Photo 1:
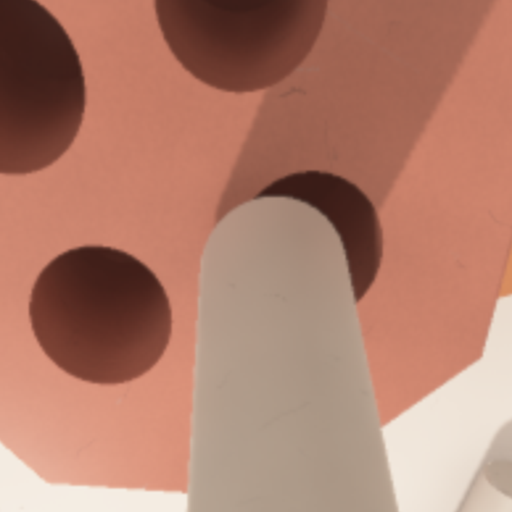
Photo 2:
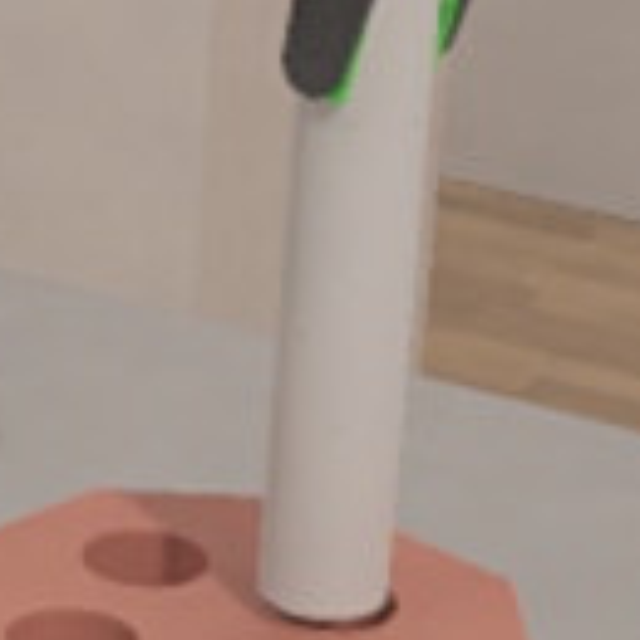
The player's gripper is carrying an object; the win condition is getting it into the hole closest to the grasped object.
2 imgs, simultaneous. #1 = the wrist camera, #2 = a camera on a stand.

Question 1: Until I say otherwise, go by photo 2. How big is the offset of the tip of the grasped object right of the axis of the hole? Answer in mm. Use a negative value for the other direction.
-2.0
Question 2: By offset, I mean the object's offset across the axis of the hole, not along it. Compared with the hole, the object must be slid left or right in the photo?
Right
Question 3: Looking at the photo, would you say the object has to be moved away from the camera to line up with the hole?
Yes
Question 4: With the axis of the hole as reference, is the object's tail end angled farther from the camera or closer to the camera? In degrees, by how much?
0 degrees
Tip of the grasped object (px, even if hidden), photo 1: (272, 271)
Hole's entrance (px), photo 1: (308, 251)
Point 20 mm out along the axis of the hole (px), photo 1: (315, 302)
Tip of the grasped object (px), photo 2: (321, 593)
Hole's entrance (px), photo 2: (331, 600)
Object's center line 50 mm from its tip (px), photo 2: (342, 343)
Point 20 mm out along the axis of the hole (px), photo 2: (340, 503)
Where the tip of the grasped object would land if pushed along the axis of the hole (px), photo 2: (320, 614)
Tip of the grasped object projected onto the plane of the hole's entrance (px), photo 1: (272, 261)
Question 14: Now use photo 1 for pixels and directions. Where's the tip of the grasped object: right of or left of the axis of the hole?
Left
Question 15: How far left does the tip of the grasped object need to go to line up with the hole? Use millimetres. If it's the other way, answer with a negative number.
-6.1
